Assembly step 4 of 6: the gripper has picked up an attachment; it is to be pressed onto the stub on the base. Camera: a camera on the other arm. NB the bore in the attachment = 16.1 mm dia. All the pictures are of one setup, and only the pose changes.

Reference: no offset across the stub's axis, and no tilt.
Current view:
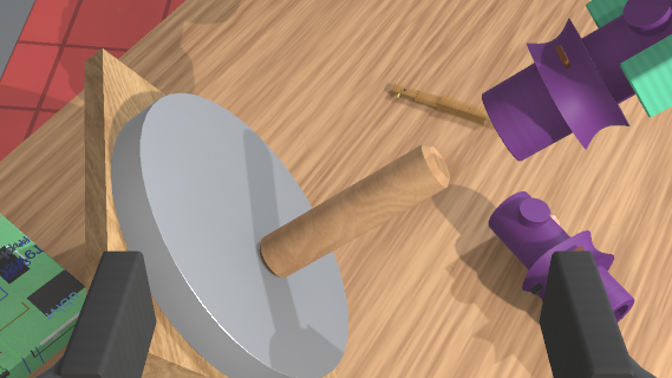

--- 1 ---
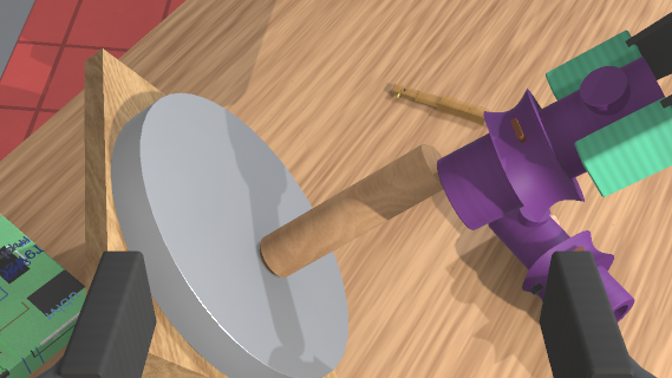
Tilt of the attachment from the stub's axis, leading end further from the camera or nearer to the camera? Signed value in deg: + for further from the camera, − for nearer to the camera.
-1

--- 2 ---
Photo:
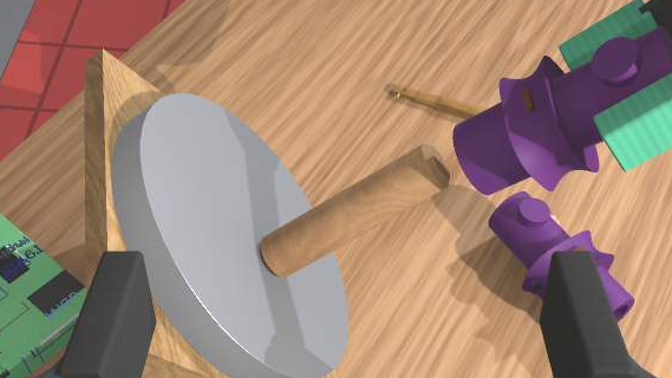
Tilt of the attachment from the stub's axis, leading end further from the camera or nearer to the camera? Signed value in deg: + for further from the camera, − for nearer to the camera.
10
